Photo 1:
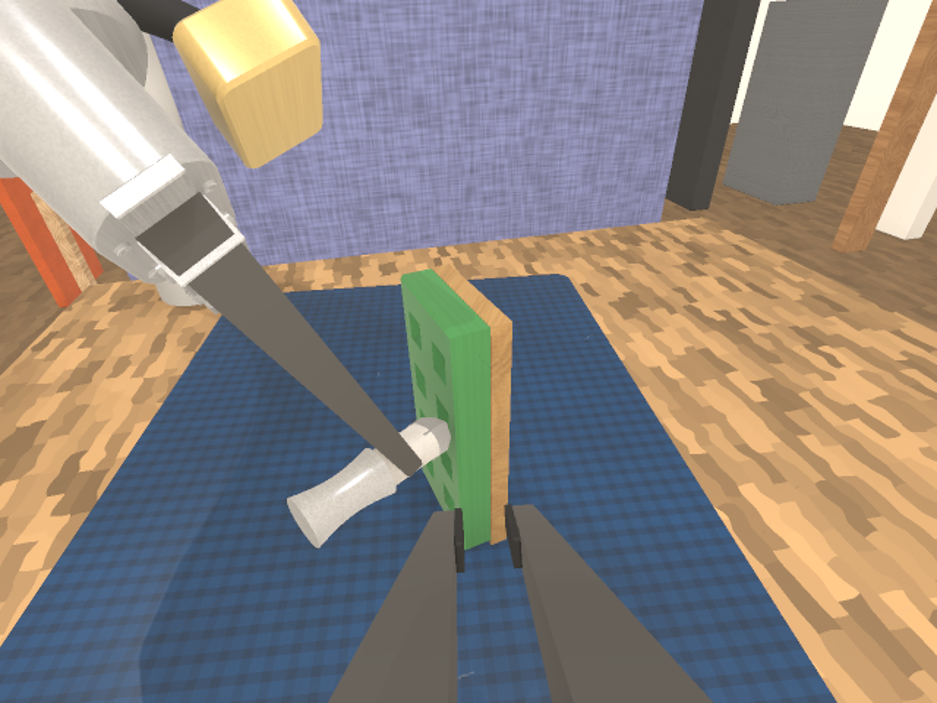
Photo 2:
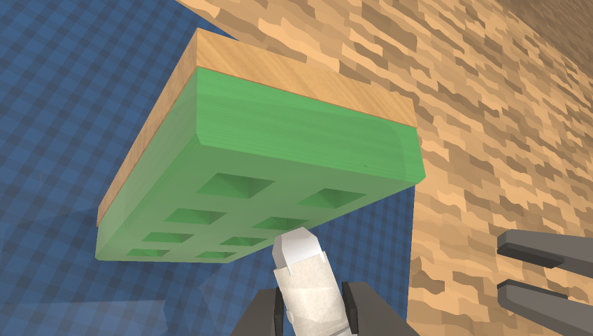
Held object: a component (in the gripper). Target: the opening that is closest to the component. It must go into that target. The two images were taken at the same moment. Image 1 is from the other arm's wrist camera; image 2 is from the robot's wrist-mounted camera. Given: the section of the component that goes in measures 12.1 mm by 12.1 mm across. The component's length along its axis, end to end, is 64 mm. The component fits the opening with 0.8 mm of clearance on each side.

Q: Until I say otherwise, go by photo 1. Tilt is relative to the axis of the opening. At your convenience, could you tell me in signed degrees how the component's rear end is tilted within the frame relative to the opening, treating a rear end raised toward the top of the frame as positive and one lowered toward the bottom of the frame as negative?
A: -15°
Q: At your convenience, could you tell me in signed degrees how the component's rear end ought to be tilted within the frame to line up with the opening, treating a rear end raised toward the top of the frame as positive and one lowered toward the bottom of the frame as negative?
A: +15°
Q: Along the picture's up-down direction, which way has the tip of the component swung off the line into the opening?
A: Upward
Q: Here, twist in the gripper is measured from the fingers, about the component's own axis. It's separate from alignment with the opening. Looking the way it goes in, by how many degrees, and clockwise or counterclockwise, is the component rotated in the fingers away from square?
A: It's rotated 20° clockwise away from square.
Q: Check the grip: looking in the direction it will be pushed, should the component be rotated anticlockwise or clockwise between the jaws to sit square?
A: It should be rotated anticlockwise between the jaws.
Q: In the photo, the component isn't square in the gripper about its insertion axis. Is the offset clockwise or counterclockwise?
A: Clockwise
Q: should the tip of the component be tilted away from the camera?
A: no
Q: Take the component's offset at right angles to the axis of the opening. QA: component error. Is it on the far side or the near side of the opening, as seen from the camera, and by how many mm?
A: Near side, 1.9 mm
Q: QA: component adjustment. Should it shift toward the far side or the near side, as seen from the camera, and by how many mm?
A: Far side, 1.9 mm
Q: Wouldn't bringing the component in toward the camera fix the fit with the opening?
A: No
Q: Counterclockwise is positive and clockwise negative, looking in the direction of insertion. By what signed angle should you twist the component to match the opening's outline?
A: -16°
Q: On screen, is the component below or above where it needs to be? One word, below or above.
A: below
